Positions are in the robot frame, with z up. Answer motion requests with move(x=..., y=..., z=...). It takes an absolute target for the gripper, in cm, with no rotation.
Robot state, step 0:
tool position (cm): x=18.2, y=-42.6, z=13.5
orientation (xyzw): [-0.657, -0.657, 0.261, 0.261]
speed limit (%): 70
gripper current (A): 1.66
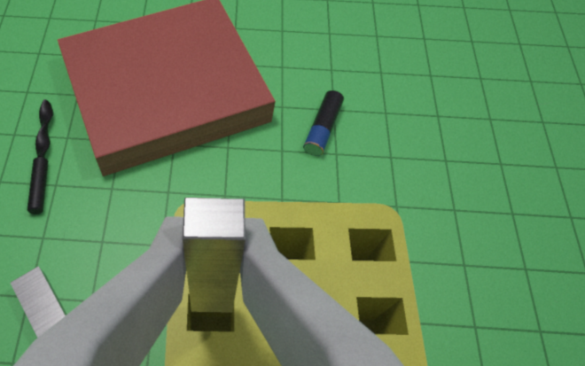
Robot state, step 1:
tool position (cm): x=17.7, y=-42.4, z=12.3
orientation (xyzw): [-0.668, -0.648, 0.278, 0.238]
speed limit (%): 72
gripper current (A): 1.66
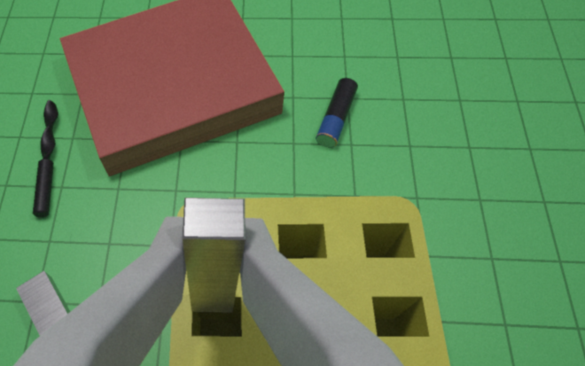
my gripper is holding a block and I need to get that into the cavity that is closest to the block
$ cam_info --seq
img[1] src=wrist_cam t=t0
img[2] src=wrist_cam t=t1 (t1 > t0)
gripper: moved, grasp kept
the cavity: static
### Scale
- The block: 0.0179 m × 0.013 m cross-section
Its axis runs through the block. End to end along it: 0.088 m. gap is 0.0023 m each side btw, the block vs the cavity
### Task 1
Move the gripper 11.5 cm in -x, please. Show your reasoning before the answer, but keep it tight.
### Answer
Now at x=17.7, y=-42.4, z=12.3
Move by x=-11.5, y=0.0, z=0.0
x: 17.7 - 11.5 = 6.2
y: -42.4 + 0.0 = -42.4
z: 12.3 + 0.0 = 12.3
Answer: move(x=6.2, y=-42.4, z=12.3)
